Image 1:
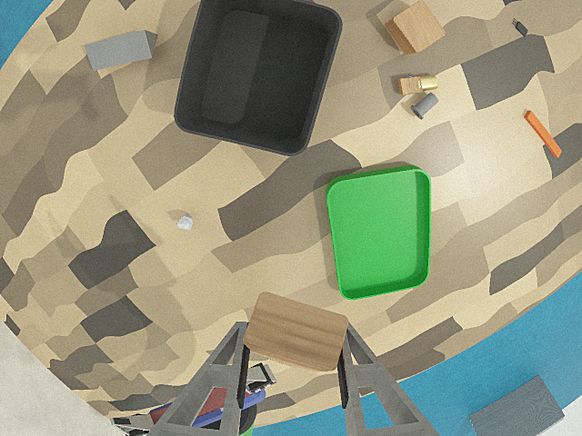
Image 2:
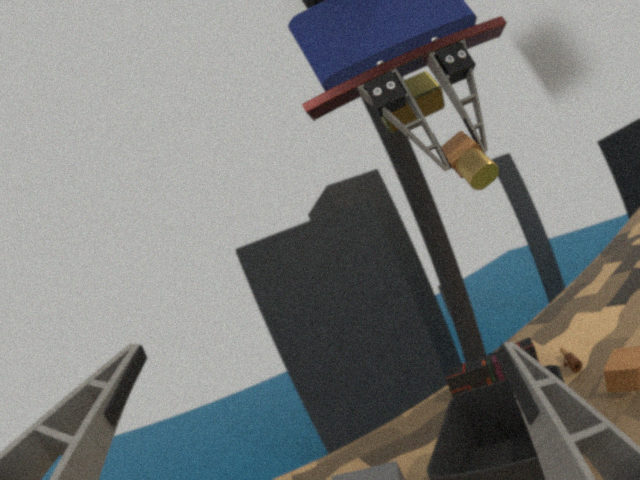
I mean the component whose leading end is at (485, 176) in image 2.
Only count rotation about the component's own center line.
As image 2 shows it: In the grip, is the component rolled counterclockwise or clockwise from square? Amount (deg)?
Counterclockwise, 18°

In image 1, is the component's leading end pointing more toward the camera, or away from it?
Away

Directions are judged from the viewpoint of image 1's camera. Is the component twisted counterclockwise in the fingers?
No

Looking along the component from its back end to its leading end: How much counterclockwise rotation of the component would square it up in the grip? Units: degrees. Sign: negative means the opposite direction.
18
